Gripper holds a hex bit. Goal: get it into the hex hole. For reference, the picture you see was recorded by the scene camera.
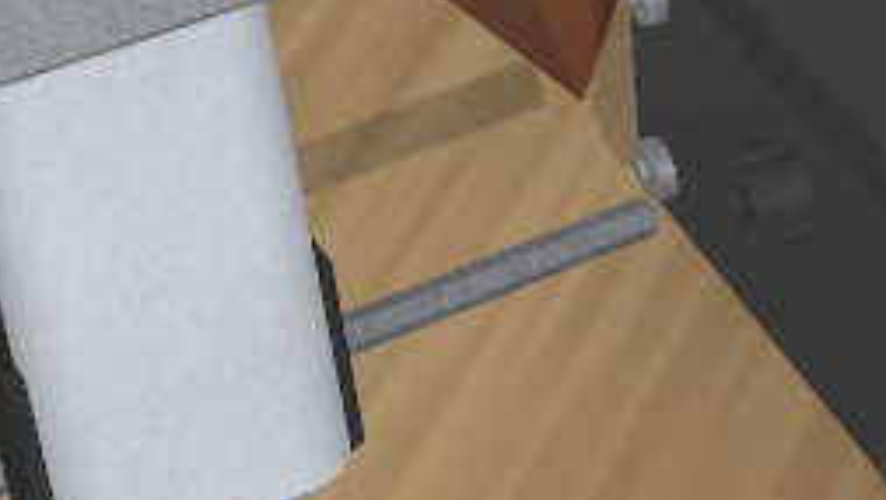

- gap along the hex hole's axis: 8 mm
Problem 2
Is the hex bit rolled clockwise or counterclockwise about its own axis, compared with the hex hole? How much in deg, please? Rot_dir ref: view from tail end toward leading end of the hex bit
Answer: Hard to tell from this view: somewhere between 19 degrees clockwise and 21 degrees counterclockwise. I'd look again from closer, or from another side.
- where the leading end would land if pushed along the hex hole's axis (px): (739, 182)
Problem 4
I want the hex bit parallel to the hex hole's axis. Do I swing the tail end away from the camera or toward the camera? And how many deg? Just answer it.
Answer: away, 2 degrees
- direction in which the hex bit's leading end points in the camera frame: [0.84, -0.36, 0.41]
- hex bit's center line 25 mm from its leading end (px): (367, 326)
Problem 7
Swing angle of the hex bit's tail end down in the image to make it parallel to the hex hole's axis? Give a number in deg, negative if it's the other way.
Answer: -2
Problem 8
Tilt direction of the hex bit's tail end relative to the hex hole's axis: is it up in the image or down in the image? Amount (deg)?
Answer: down, 2 degrees
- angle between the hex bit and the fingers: 90 degrees
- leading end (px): (650, 214)
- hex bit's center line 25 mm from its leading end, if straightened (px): (362, 319)
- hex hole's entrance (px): (741, 206)
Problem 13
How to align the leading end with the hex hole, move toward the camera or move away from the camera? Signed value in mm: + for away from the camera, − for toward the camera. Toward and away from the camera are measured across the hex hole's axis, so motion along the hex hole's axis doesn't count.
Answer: 1
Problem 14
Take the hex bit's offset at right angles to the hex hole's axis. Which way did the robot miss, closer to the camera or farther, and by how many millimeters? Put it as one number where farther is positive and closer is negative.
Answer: -1 mm
